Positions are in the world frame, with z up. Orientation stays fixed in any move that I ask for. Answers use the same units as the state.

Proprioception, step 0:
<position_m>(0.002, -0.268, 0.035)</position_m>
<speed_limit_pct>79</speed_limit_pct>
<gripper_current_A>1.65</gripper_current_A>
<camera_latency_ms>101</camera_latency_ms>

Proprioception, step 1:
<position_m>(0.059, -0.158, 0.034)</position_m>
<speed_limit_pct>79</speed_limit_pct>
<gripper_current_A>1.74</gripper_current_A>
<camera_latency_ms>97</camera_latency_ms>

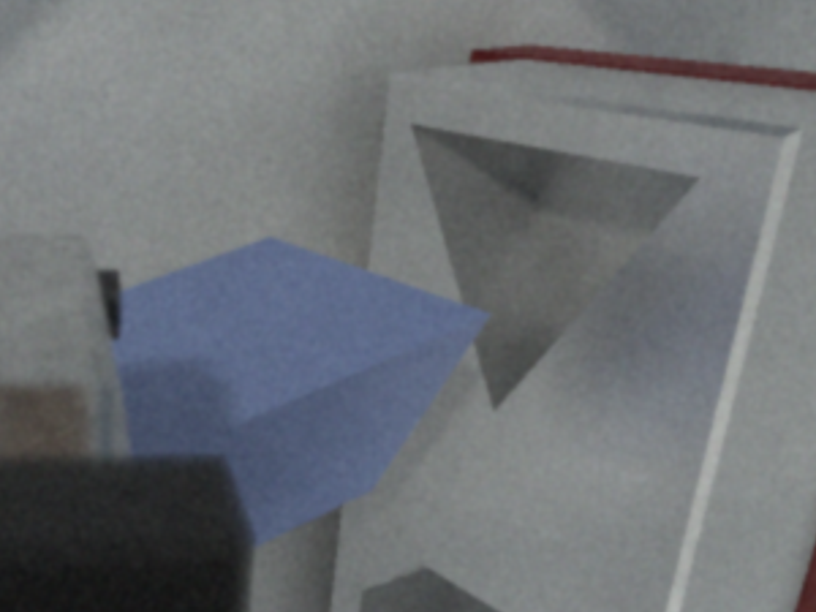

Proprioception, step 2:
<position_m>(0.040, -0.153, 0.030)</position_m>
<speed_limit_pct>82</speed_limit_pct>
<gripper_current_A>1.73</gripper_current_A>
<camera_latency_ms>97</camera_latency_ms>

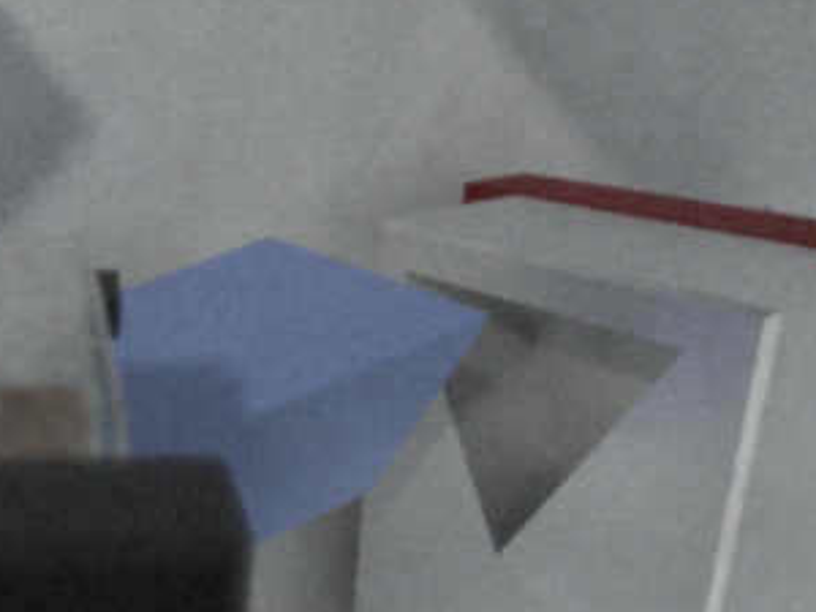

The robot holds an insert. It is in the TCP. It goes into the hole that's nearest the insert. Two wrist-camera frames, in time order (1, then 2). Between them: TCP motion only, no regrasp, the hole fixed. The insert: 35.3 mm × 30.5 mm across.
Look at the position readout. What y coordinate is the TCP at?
-0.153 m
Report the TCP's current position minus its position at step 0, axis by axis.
(0.038, 0.115, -0.005)
